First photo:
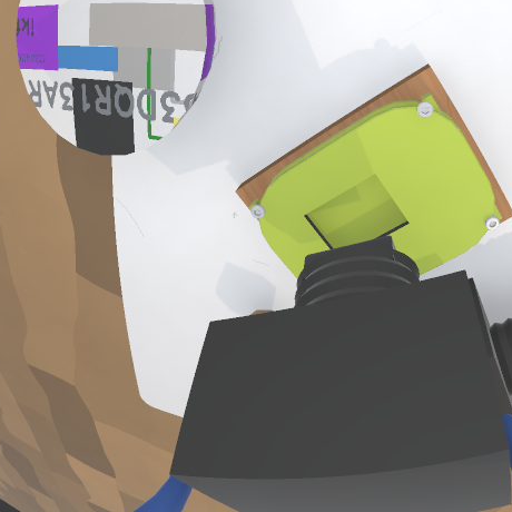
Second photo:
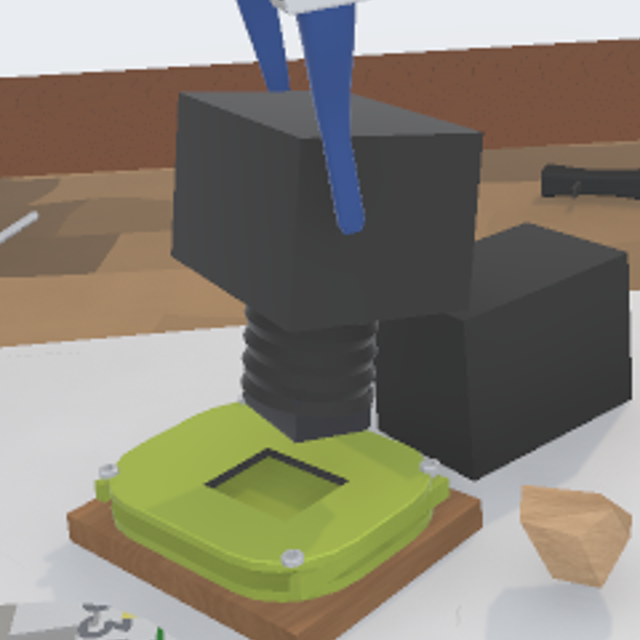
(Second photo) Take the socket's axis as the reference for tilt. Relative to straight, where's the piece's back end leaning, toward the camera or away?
It's leaning away from the camera.
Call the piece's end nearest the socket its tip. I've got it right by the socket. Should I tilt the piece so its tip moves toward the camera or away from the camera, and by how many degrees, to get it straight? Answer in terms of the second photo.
Tip away from the camera, 5°
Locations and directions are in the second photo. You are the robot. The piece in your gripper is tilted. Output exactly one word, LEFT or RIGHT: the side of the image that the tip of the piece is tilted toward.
LEFT
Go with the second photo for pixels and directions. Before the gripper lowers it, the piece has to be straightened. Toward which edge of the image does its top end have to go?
Left
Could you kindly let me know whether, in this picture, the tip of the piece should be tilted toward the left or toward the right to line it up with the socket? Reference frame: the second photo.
The tip should be tilted toward the right.
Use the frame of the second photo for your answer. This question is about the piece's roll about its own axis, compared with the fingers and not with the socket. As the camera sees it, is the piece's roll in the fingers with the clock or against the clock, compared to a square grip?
against the clock
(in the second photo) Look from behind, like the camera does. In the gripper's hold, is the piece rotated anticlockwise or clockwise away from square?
It's rotated anticlockwise by 18 degrees.
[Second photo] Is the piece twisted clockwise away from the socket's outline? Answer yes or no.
Yes
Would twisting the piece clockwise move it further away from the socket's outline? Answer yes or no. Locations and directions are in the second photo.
Yes
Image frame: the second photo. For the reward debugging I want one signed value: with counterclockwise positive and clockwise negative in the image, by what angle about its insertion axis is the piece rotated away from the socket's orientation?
-16°
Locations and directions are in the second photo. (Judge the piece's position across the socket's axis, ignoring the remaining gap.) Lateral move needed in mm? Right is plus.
-7.8 mm
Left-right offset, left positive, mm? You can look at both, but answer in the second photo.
-7.8 mm
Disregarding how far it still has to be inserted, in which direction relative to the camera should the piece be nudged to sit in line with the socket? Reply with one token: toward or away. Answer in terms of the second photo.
toward
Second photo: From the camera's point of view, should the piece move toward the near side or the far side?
Toward the near side.
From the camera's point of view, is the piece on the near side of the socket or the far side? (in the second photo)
The far side.
